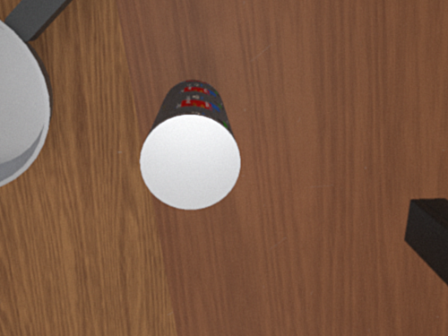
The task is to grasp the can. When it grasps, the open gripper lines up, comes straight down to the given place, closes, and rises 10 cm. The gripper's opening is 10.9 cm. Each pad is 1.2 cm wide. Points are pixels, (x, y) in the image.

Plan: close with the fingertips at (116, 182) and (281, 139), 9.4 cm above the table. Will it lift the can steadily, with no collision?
Yes.
